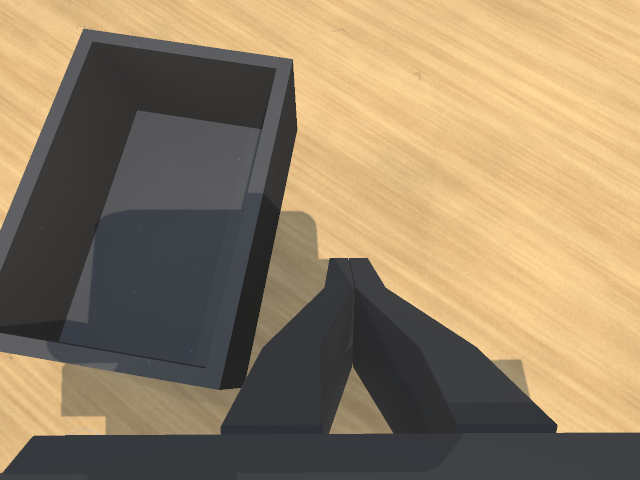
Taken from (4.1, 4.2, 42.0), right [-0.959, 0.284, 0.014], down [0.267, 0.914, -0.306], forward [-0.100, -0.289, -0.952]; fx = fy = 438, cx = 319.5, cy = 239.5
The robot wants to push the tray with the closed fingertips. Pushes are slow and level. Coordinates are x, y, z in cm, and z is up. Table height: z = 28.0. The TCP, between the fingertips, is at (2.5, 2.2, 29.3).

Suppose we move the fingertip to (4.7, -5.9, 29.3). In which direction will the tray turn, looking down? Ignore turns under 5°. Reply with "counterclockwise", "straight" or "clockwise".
counterclockwise

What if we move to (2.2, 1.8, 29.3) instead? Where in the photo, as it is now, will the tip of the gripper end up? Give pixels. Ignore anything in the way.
(354, 277)

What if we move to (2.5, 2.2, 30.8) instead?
(352, 282)

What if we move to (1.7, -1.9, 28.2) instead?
(331, 181)

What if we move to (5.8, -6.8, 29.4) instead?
(176, 71)
